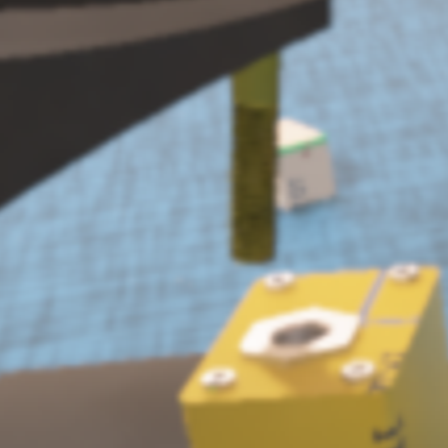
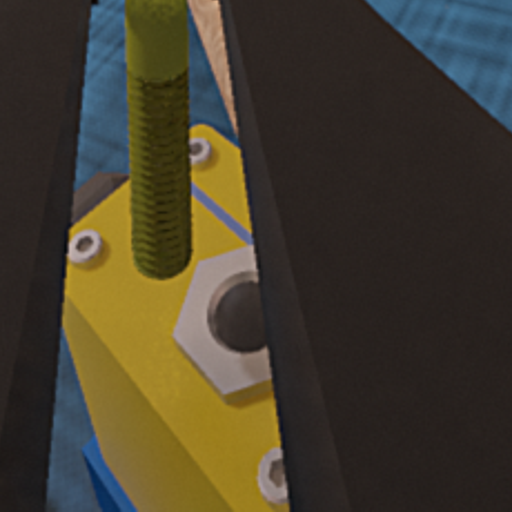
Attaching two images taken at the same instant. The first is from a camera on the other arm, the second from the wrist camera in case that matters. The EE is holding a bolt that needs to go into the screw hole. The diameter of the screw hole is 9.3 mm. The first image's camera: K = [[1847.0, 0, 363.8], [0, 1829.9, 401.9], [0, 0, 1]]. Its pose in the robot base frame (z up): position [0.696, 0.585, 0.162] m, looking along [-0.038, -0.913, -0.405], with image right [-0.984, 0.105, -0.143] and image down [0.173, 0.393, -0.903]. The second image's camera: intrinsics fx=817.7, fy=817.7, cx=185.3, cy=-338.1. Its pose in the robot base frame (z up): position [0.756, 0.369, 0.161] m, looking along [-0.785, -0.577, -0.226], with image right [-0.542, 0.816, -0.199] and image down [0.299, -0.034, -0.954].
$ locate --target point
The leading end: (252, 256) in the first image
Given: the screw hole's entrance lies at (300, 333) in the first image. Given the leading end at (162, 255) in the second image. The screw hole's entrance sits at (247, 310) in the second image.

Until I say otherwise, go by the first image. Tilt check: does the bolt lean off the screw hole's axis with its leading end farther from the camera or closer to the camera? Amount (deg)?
6 deg farther
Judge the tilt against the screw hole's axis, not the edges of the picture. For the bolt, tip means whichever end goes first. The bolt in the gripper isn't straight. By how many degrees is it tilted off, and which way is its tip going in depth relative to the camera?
6°, tip away from the camera
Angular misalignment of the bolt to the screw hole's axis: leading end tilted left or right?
left
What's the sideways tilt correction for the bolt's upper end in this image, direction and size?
Left, 10°
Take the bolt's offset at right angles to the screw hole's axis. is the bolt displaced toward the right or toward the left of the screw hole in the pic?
toward the left
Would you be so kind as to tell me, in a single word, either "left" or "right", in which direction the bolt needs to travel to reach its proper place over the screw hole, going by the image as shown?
right
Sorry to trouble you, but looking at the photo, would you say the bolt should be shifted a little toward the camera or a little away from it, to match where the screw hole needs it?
toward
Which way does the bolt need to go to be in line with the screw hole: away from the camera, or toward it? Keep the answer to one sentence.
It needs to go toward the camera.
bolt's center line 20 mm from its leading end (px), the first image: (254, 139)
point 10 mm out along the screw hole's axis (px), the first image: (290, 275)
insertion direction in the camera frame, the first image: [0.14, 0.90, 0.41]
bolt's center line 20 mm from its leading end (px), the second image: (158, 112)
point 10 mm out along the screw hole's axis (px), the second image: (233, 250)
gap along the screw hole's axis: 12 mm
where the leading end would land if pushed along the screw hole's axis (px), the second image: (180, 325)
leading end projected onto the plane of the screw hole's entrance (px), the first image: (264, 322)
